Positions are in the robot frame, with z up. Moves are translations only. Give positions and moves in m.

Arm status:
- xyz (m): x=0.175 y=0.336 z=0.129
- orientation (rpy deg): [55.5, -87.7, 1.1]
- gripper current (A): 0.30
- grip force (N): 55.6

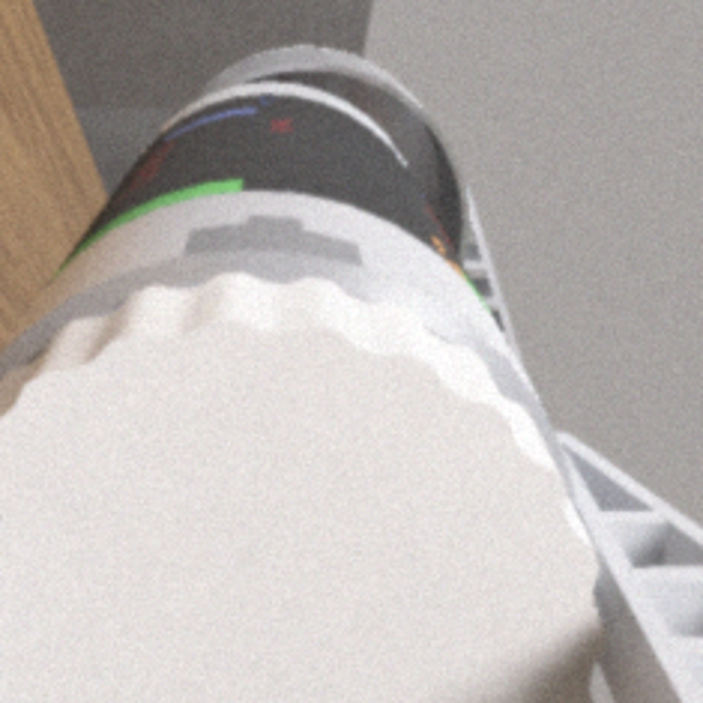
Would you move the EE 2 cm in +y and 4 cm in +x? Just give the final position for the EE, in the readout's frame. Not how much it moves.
x=0.215 y=0.356 z=0.129
